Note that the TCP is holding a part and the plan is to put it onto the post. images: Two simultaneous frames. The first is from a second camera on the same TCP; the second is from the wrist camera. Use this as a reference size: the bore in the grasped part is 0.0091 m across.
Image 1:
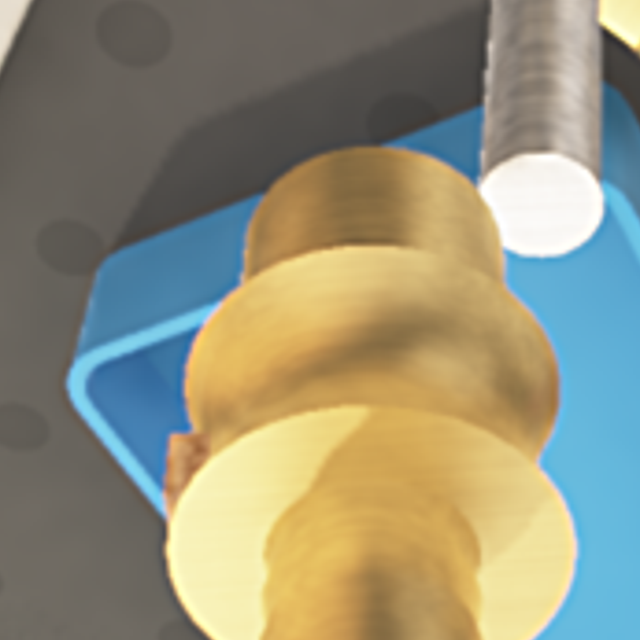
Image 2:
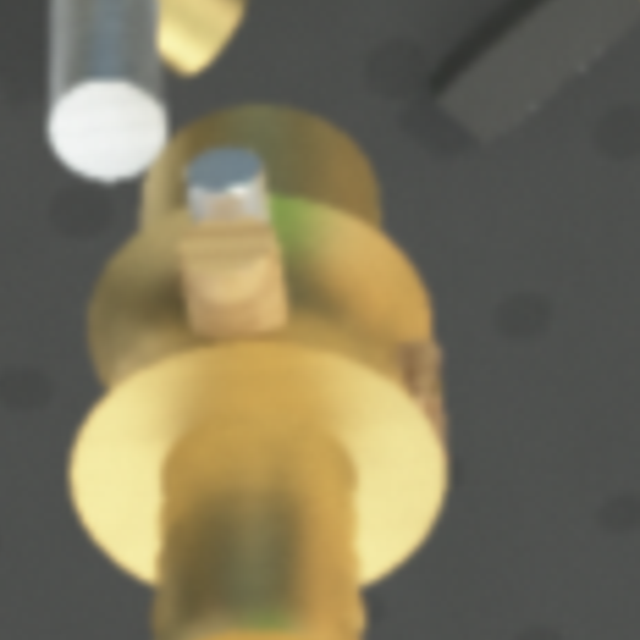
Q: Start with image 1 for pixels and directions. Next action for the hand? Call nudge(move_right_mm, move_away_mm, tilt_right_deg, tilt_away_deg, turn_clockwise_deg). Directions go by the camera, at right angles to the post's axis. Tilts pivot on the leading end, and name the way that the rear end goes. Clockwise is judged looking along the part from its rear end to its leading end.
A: nudge(10.8, 0.9, -4, 1, 0)
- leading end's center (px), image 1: (374, 252)
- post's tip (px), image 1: (539, 205)
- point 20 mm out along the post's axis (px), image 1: (533, 396)
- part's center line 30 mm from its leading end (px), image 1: (372, 576)
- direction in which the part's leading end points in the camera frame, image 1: [-0.01, -0.73, 0.68]
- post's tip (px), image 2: (108, 130)
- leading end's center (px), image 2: (260, 203)
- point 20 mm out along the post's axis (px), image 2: (111, 301)
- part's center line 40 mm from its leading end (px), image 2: (257, 622)
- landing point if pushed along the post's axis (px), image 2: (253, 140)
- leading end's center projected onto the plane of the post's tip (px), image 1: (383, 182)
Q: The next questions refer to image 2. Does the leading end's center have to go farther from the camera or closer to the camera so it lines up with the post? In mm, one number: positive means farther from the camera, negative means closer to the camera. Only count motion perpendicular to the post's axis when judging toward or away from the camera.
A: -2
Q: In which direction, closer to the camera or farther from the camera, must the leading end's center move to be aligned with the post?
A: closer
